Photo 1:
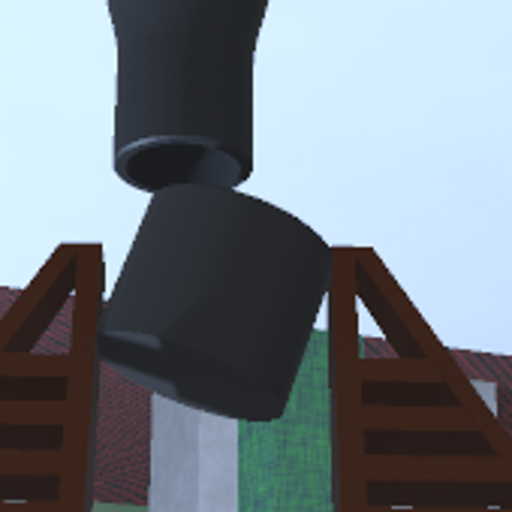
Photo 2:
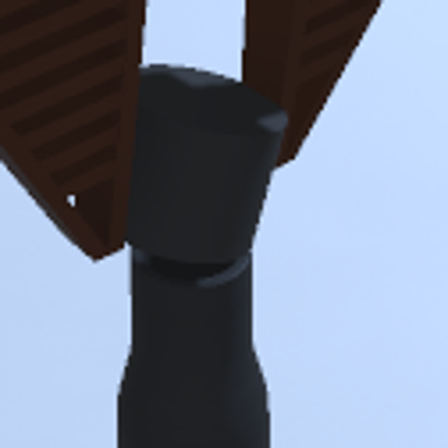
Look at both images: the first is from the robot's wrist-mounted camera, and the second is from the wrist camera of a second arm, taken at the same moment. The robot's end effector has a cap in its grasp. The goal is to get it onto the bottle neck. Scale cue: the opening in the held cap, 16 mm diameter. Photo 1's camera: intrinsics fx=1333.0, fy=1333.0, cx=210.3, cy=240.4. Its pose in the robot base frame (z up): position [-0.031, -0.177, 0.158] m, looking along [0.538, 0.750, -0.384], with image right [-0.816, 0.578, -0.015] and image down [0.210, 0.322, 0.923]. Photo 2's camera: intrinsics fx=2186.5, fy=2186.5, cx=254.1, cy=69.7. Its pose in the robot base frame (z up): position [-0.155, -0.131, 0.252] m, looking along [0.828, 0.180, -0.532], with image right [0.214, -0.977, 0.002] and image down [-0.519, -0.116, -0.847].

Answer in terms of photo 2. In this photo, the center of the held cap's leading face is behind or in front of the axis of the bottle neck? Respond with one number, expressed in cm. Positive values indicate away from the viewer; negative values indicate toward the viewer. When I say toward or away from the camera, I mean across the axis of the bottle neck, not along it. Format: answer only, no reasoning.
-0.67

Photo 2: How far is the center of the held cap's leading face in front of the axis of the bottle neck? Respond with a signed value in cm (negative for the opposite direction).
+0.67

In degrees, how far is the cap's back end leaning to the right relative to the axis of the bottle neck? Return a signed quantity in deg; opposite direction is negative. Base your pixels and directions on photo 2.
+15

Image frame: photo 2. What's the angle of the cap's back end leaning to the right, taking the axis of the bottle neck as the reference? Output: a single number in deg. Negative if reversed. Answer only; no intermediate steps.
+15

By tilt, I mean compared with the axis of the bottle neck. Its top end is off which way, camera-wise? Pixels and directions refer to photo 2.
Away from the camera.

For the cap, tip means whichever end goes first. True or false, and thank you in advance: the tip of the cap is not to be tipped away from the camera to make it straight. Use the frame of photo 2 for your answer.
False
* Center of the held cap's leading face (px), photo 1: [242, 233]
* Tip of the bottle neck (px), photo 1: [182, 169]
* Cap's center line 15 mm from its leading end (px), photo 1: [188, 375]
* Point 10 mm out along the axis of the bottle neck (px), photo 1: [180, 262]
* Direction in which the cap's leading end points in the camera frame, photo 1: [0.34, -0.86, 0.37]
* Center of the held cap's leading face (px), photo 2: [171, 224]
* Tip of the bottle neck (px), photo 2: [190, 249]
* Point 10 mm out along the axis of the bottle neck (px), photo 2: [189, 178]
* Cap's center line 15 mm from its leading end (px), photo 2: [203, 102]
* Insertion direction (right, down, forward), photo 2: [0.00, 0.85, 0.53]
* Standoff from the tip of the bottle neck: 0.84 cm
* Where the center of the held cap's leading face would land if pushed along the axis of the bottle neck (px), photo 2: [172, 285]
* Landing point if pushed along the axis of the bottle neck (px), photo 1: [242, 153]

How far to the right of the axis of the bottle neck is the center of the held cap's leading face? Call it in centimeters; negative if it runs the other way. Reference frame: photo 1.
+0.59
